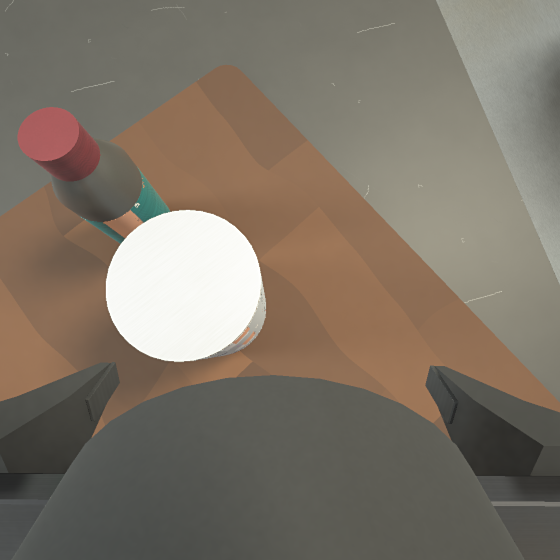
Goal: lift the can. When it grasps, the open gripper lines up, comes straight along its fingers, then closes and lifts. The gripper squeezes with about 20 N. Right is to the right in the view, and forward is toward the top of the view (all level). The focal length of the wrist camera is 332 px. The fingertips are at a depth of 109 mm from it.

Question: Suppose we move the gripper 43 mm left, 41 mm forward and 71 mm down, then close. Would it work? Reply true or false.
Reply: true

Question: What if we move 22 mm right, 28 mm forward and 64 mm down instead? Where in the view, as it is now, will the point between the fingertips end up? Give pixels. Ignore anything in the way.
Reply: (316, 310)

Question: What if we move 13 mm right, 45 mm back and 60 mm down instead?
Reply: (301, 462)

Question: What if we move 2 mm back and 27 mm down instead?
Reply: (273, 373)

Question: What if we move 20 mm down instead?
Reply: (273, 369)

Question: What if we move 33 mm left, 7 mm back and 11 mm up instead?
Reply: (157, 401)

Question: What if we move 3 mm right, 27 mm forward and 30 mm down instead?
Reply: (281, 303)

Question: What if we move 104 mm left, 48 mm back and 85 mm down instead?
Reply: (82, 452)

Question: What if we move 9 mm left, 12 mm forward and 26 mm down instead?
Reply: (251, 338)
